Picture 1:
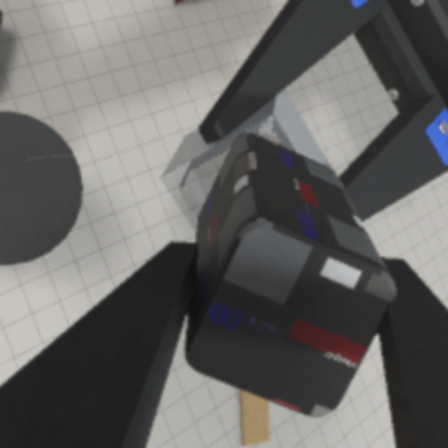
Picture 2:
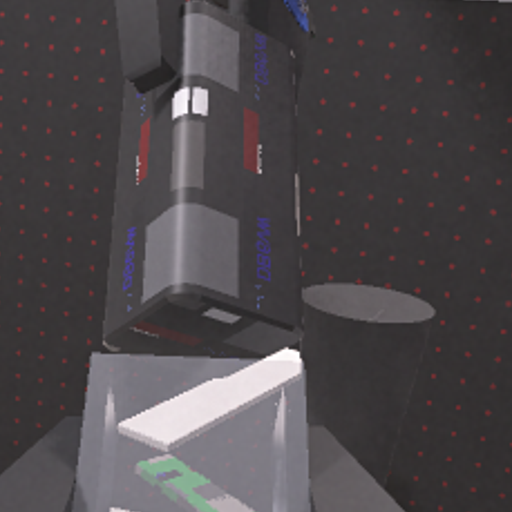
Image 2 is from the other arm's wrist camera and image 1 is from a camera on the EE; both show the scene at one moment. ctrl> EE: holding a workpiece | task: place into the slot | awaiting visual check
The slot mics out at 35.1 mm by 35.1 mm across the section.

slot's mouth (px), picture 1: [250, 201]
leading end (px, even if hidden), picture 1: [267, 200]
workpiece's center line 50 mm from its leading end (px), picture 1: [280, 266]
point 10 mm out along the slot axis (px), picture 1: [247, 212]
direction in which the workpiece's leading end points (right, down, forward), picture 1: [-0.08, -0.18, 0.98]
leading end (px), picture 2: [201, 342]
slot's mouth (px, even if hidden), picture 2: [195, 405]
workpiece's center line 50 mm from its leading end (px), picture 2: [206, 153]
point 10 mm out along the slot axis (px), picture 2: [197, 364]
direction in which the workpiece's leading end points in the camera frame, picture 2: [-0.02, 0.89, -0.46]
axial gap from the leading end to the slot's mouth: 11.1 mm
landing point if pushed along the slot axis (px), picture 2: [199, 389]
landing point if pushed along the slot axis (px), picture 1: [269, 187]
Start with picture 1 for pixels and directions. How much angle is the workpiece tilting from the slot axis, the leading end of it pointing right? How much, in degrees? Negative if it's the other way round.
-6
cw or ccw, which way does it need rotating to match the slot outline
cw
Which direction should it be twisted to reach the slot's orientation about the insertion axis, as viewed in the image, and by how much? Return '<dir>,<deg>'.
clockwise,34
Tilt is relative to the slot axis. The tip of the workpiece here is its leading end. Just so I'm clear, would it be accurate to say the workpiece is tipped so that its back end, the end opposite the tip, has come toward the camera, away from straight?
Yes
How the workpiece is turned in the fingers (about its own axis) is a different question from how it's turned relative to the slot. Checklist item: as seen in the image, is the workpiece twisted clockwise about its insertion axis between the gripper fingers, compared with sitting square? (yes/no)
Yes
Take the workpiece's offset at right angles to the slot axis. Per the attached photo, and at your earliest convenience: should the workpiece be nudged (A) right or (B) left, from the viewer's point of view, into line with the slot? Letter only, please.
B
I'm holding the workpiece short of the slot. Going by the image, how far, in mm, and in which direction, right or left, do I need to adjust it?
5.2 mm, left
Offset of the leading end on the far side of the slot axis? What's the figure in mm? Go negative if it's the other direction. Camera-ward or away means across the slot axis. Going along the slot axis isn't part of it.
-5.4
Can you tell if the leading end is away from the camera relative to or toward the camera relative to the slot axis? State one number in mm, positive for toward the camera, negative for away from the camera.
5.4
